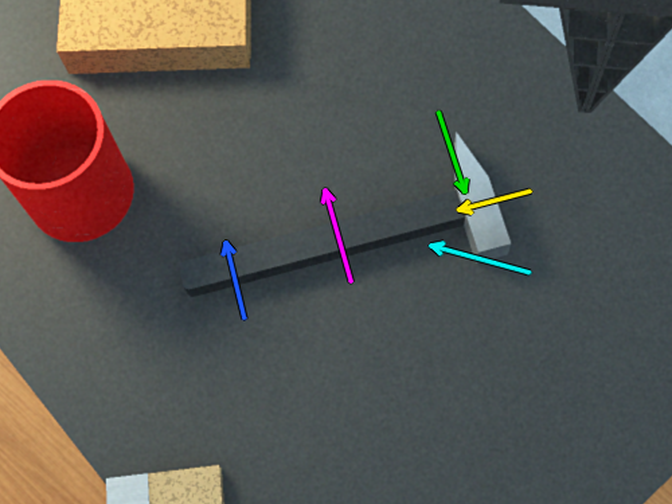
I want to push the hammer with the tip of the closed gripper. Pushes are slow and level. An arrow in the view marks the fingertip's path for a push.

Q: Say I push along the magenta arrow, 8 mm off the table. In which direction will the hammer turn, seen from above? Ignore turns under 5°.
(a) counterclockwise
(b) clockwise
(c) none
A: b
